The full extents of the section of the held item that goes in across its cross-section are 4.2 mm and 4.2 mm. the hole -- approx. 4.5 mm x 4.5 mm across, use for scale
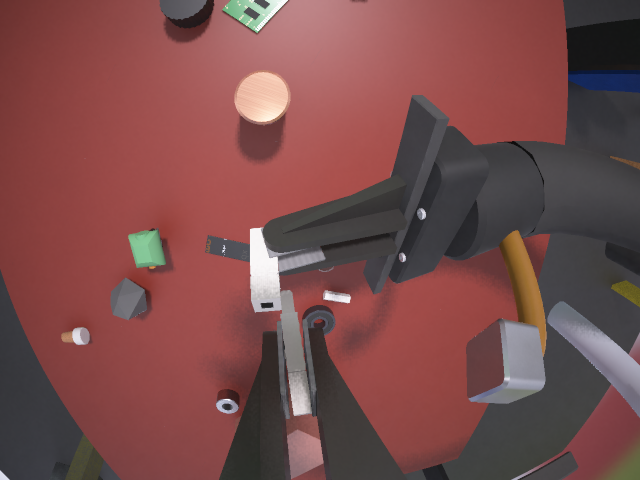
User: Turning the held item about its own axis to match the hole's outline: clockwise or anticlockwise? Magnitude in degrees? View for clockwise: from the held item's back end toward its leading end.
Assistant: Can't tell exactly from this view: probably between 8° clockwise and 30° anticlockwise. A closer look or another angle would help.
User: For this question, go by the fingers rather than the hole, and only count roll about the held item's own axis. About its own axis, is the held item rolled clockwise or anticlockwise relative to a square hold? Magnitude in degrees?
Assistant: Can't tell exactly from this view: somewhere between 6° clockwise and 32° anticlockwise. I'd look again from closer, or from another side.
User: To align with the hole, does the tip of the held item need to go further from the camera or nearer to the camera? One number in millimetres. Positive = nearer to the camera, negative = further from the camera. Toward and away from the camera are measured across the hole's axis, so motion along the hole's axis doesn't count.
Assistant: -17.9
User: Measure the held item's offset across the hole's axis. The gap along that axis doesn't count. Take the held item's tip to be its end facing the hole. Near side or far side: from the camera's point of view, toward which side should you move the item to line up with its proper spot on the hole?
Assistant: Far side
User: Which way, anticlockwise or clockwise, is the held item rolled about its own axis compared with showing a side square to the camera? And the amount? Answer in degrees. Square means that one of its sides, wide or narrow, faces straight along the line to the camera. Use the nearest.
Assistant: Hard to tell from this view: somewhere between 31° clockwise and 8° anticlockwise. I'd look again from closer, or from another side.
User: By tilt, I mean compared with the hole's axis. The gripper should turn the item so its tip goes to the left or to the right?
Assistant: So the tip goes to the right.
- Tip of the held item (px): [285, 292]
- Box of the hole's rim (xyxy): [260, 302, 273, 308]
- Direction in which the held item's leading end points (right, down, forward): [-0.16, -0.81, 0.56]
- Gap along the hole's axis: 4.0 mm
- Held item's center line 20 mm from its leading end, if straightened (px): [291, 347]
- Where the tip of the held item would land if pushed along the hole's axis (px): [284, 282]
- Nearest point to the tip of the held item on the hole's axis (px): [267, 314]
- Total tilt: 2°
